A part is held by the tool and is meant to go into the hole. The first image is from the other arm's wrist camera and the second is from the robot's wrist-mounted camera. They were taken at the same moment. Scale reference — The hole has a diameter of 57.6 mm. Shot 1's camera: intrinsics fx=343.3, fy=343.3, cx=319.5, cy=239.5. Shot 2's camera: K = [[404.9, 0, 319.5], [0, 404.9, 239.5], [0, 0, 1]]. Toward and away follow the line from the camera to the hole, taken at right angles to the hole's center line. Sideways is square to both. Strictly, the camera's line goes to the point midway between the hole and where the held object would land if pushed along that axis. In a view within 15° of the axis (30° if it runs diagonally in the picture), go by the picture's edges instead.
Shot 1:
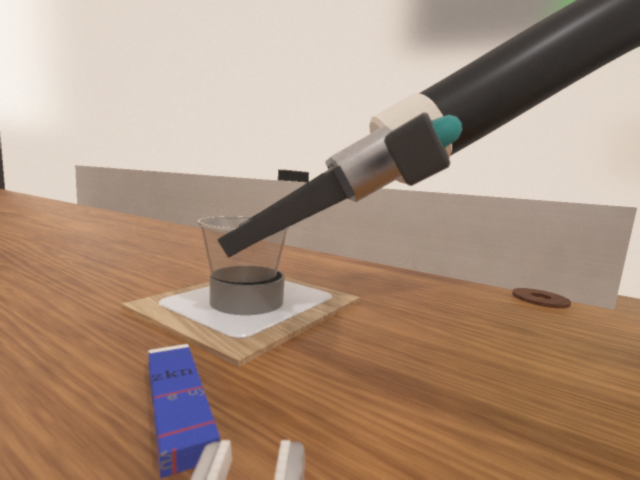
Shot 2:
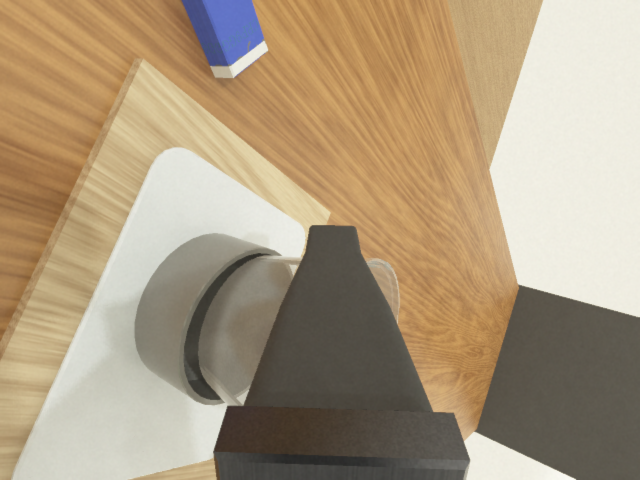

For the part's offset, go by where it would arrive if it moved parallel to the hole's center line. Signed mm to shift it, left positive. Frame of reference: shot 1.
-3.3 mm
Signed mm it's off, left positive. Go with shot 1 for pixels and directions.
3.3 mm
